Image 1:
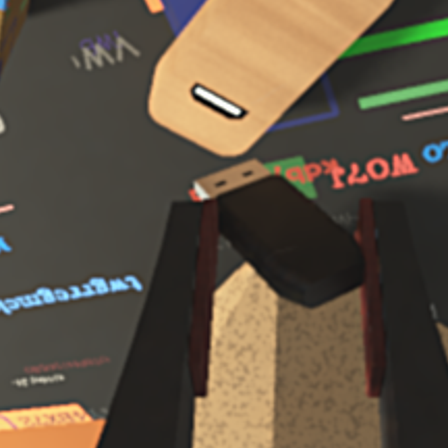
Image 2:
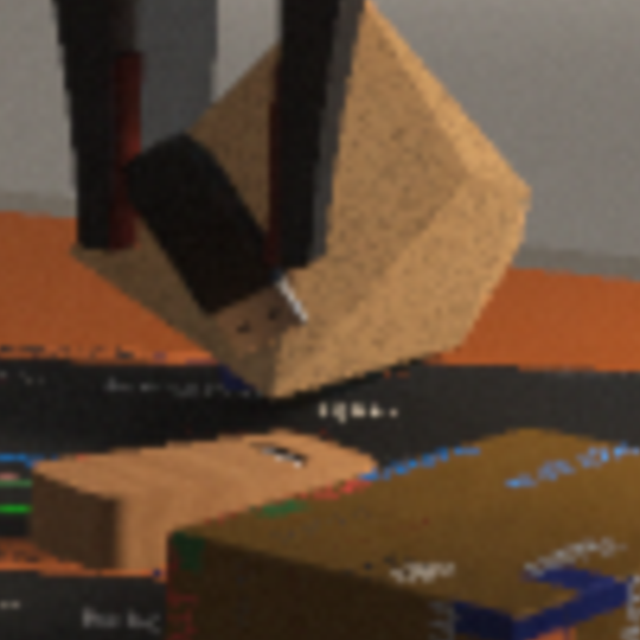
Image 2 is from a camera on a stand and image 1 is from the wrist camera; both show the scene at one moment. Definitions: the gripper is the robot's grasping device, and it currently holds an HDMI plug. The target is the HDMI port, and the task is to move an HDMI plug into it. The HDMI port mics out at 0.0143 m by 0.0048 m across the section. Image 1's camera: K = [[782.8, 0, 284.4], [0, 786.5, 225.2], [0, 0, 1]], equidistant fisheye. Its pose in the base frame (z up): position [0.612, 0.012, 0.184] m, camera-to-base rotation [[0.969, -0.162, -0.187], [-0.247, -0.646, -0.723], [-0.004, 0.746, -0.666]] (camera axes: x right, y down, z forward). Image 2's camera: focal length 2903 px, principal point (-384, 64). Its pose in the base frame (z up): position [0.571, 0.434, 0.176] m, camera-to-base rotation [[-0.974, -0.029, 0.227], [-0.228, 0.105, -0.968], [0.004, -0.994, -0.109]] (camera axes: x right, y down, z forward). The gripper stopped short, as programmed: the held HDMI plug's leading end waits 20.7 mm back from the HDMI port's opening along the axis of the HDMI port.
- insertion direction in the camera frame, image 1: [0.00, -0.75, 0.67]
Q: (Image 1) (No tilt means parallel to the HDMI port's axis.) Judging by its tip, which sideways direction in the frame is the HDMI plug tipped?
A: Left
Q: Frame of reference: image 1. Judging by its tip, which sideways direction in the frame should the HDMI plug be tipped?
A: Right
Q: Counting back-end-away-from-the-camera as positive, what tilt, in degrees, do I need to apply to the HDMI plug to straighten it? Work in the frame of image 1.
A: 18 degrees
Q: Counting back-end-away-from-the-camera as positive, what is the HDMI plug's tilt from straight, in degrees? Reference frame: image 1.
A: -18 degrees
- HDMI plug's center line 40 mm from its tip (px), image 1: (335, 284)
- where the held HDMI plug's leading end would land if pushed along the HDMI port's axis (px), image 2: (271, 448)
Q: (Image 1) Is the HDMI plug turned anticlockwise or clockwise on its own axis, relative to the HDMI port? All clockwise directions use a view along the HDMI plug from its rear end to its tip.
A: anticlockwise
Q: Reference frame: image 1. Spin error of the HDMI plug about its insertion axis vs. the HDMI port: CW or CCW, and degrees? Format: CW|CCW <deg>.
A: CCW 37
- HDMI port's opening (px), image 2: (283, 453)
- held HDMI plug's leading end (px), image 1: (225, 178)
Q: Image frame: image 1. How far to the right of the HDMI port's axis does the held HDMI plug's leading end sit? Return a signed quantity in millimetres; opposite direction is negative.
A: +3.2
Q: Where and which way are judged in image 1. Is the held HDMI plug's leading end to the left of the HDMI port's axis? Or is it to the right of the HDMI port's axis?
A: right
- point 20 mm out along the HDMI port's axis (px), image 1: (211, 166)
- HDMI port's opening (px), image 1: (217, 103)
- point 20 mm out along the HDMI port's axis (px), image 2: (286, 343)
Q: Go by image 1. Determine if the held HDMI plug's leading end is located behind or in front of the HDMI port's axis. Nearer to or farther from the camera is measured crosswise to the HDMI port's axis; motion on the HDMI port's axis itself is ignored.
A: behind
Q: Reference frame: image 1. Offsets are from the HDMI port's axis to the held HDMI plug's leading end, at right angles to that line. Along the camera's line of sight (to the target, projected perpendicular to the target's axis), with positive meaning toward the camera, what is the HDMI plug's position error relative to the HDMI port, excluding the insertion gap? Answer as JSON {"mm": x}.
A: {"mm": -2.4}
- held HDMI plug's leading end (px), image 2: (274, 335)
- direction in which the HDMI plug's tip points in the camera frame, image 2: [0.55, 0.83, 0.03]
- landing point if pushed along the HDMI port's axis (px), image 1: (231, 113)
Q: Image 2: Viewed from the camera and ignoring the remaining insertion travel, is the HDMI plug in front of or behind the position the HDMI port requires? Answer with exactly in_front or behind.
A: behind
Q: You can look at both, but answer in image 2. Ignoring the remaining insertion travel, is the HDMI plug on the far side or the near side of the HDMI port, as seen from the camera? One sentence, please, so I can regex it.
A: It is on the far side.
